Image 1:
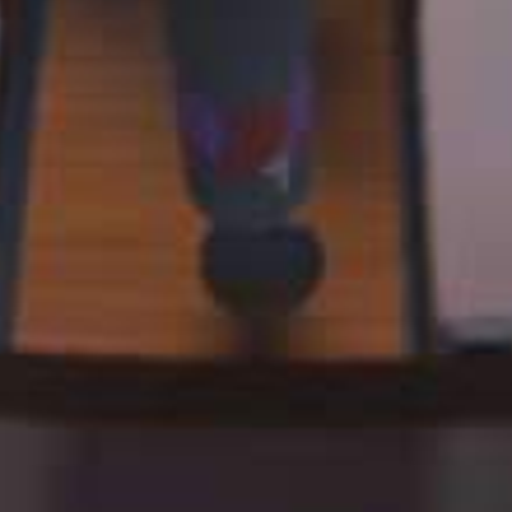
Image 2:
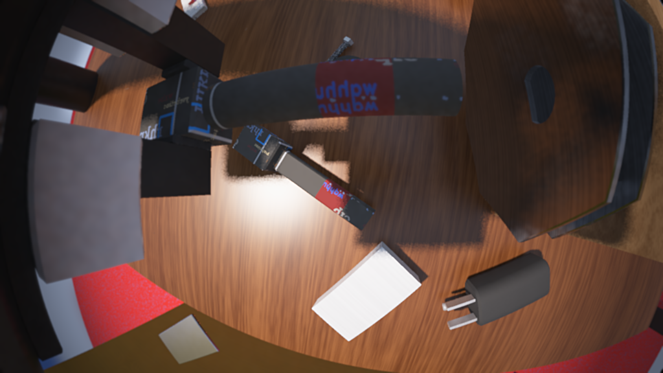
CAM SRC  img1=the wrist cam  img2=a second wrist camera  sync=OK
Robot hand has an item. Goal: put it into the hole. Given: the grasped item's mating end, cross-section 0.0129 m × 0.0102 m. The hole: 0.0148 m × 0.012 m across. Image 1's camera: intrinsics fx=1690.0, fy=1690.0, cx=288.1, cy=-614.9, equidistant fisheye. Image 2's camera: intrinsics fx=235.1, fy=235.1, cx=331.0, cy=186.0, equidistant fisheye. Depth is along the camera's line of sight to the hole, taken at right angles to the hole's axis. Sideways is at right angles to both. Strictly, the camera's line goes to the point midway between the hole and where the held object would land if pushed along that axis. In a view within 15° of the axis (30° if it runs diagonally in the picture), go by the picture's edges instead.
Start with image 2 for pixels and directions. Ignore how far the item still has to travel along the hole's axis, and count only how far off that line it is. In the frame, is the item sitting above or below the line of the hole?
Below
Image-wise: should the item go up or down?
Up
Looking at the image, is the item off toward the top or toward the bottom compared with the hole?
It's off toward the bottom of the image.
